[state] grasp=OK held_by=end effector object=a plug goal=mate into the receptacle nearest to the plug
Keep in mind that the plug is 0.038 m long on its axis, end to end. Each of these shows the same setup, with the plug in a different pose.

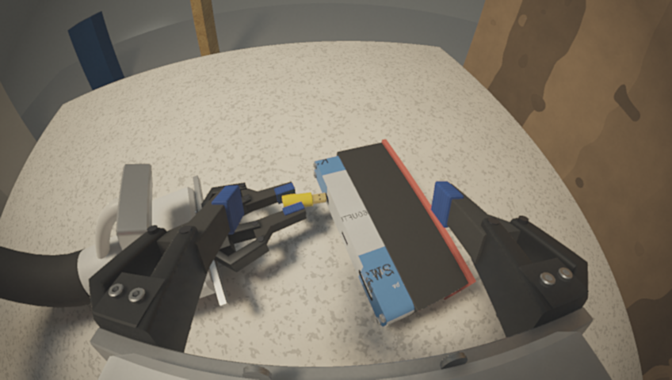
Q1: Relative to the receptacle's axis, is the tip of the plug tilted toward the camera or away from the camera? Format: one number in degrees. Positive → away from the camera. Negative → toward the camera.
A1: -4

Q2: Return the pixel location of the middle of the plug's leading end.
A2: (325, 197)

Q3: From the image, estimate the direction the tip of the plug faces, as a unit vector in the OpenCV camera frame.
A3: [0.97, -0.12, 0.19]

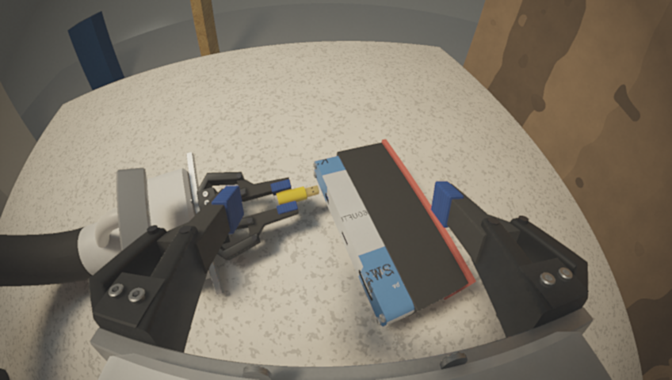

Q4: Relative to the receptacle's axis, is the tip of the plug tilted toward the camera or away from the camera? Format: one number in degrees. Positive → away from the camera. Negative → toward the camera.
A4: 0

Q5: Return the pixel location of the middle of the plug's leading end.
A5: (318, 189)

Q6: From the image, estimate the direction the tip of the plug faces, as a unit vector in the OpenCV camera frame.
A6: [0.93, -0.25, 0.27]

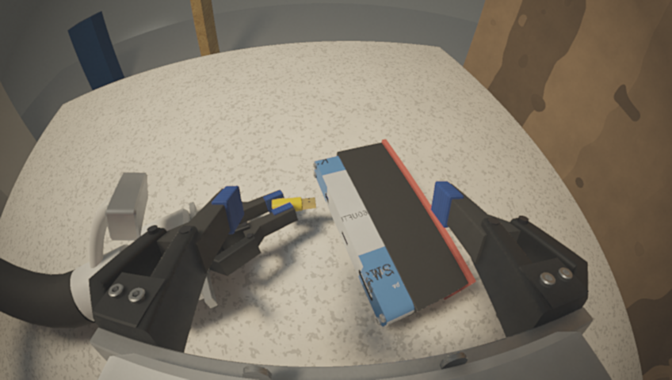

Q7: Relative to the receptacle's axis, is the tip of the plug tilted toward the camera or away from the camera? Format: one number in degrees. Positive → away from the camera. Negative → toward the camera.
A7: -7

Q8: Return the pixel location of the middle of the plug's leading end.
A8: (315, 202)

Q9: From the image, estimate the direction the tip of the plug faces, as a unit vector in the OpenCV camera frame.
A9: [0.98, -0.10, 0.14]
